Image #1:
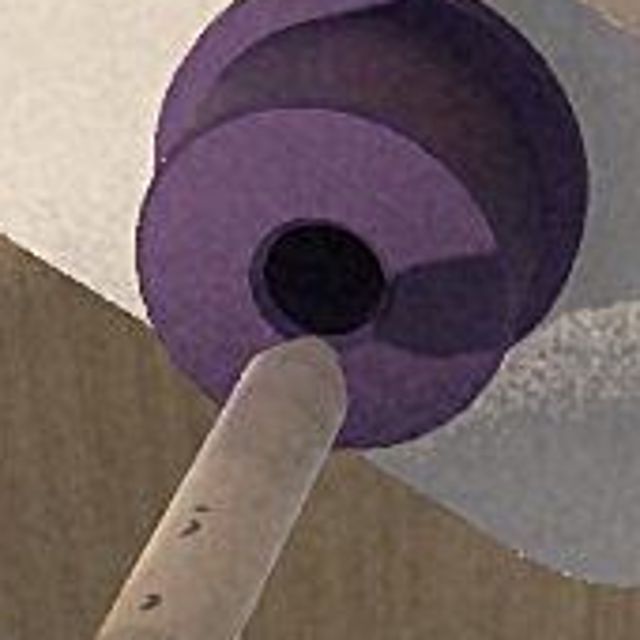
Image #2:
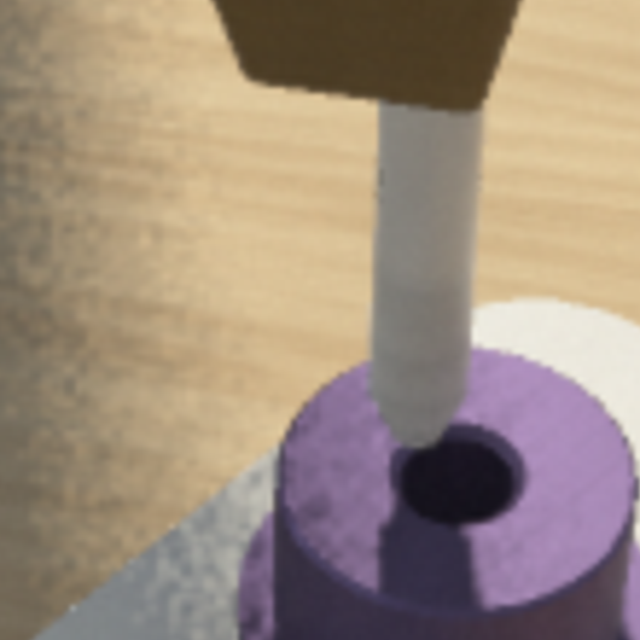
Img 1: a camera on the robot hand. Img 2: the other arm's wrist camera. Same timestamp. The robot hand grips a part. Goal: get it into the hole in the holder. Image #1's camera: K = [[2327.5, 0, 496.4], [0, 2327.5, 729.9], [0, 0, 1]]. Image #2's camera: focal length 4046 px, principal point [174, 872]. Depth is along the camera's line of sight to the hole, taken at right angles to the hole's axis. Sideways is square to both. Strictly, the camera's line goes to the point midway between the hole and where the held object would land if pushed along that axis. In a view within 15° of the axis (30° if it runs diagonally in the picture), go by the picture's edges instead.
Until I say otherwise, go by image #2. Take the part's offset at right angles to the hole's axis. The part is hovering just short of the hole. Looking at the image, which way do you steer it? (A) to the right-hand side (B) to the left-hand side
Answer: A

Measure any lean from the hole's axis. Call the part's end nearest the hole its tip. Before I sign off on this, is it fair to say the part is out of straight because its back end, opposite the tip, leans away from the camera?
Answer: Yes

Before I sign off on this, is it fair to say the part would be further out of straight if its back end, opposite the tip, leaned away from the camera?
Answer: Yes

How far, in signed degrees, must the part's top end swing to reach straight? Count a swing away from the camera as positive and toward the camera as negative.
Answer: -2°
